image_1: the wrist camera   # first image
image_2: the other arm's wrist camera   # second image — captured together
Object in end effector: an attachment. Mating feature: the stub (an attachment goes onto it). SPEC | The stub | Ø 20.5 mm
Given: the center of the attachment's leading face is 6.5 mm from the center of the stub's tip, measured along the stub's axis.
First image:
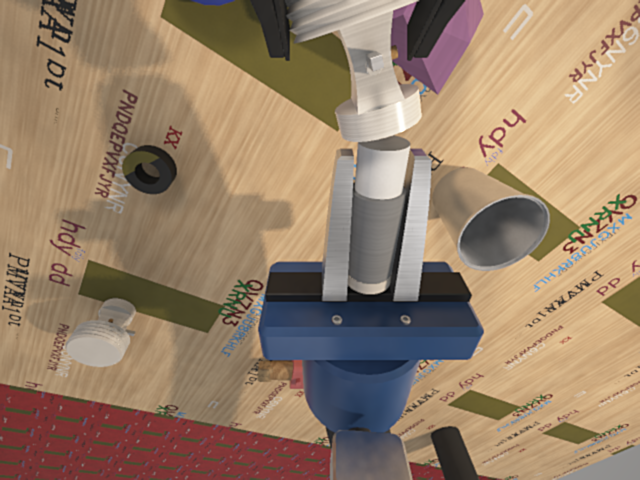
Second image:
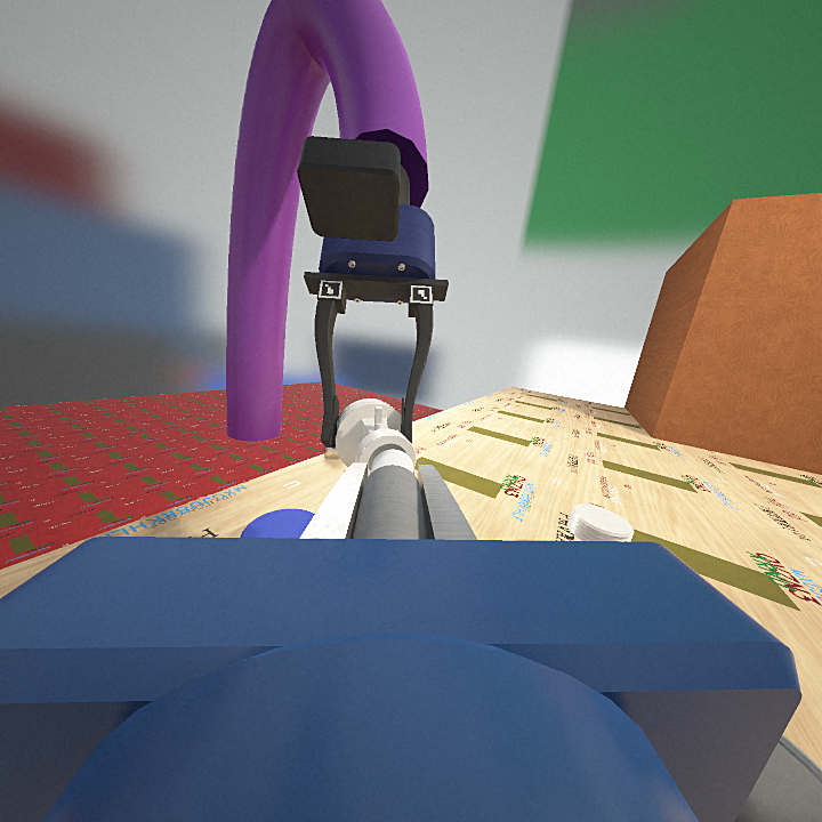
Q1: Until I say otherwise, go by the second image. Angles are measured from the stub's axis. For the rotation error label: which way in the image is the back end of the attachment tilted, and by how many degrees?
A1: Left, 17°

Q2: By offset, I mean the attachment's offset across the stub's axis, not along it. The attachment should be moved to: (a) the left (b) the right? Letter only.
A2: b

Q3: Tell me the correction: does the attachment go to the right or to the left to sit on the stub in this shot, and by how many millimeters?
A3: To the right, 2.2 millimeters
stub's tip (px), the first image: (383, 142)
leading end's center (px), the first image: (380, 125)
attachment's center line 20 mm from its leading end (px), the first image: (369, 68)
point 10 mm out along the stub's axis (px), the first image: (387, 115)
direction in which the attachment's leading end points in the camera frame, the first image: [0.29, 0.78, 0.55]
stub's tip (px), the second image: (392, 468)
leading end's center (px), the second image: (388, 463)
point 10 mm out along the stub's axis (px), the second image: (393, 460)
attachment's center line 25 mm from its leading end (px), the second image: (377, 445)
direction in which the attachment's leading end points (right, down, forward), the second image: [0.33, 0.25, -0.91]
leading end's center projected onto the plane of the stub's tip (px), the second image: (388, 468)
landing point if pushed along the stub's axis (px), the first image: (378, 142)
